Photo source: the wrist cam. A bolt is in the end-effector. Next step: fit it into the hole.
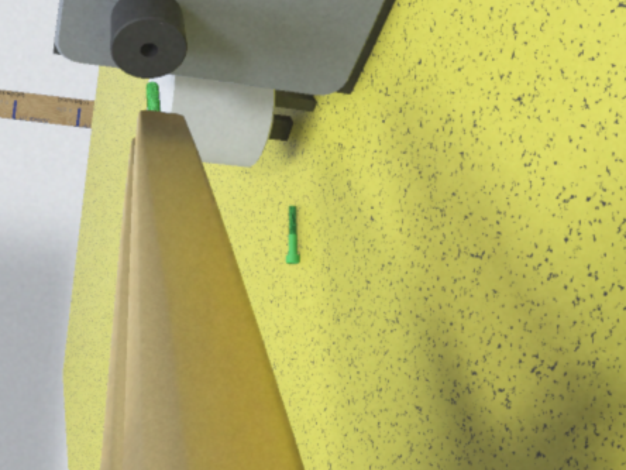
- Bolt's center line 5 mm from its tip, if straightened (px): (153, 101)
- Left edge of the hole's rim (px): (140, 50)
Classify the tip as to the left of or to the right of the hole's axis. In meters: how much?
Right, 0.0002 m
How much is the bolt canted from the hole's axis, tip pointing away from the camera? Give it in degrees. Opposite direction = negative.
0
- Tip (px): (152, 86)
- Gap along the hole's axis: 0.0095 m
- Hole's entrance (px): (149, 50)
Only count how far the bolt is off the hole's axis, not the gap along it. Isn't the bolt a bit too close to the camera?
No
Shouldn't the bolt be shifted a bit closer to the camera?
Yes
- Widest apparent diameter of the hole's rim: 18 px
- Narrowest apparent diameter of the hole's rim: 14 px
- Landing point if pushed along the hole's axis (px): (150, 59)
